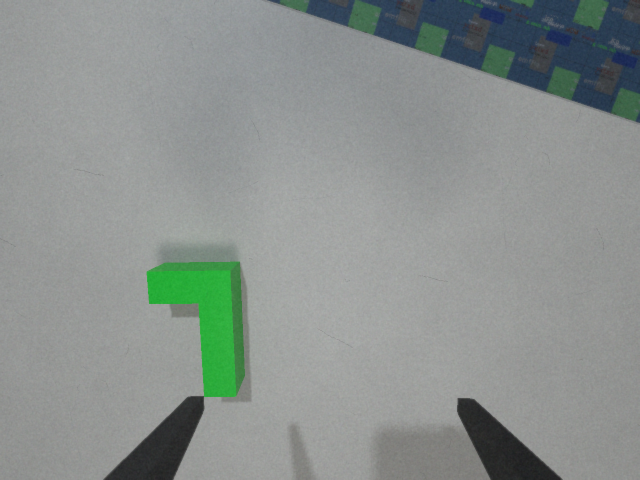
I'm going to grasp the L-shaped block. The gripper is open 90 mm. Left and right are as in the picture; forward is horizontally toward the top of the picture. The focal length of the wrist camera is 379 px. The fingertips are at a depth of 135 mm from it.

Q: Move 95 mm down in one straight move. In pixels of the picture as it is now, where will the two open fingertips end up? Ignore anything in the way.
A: (252, 313) and (401, 314)

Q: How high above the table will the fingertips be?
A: 29 mm

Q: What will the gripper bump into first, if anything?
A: Nothing
